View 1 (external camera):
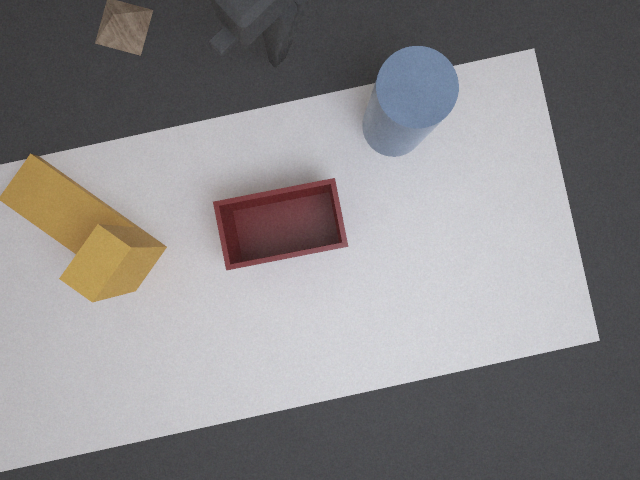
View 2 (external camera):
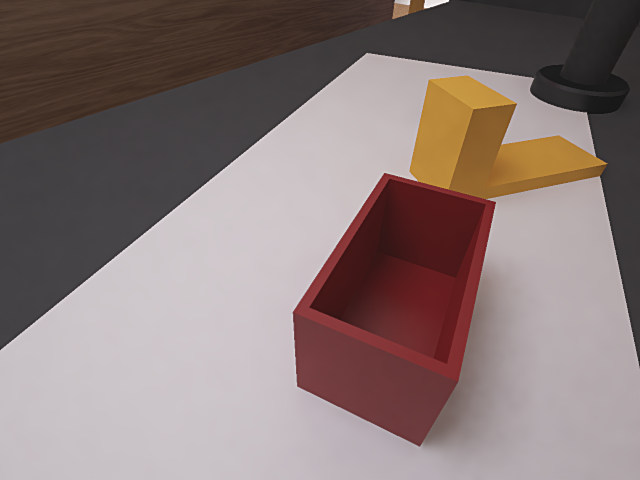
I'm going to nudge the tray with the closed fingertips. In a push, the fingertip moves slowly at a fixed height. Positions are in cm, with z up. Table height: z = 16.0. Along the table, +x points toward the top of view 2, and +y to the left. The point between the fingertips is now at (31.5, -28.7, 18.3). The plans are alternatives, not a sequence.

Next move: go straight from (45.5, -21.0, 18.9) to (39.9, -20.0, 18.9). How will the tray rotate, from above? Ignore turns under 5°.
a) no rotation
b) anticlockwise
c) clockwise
c

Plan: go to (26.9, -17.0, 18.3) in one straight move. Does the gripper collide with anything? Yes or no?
Yes

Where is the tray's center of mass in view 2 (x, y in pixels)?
(398, 297)
